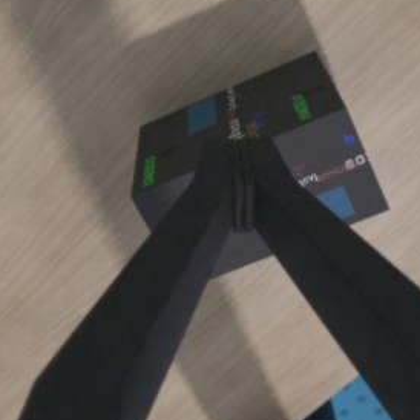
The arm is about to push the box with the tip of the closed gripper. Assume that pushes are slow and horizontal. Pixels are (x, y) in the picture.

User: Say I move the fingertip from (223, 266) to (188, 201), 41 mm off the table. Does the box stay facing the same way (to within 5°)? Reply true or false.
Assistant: false
